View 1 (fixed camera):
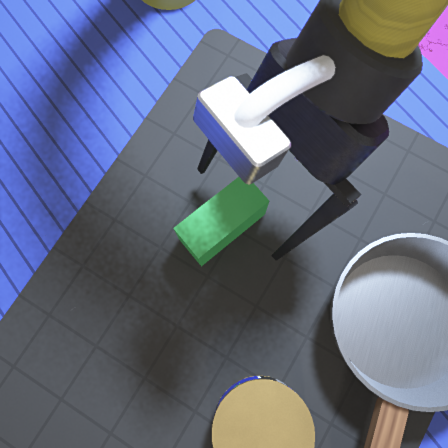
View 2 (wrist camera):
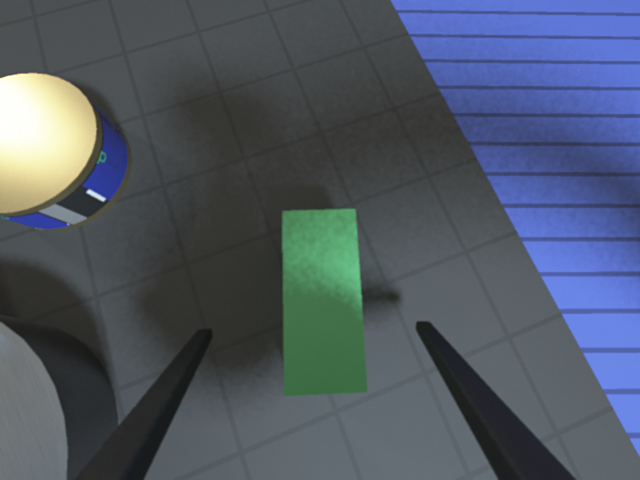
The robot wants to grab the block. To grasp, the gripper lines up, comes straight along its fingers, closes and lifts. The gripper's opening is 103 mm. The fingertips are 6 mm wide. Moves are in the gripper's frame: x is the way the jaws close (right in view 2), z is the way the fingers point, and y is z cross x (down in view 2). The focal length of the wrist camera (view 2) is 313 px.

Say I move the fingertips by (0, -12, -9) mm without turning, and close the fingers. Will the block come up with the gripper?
Yes.

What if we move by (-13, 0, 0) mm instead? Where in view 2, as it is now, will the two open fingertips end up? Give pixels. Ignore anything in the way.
(185, 333) and (389, 326)
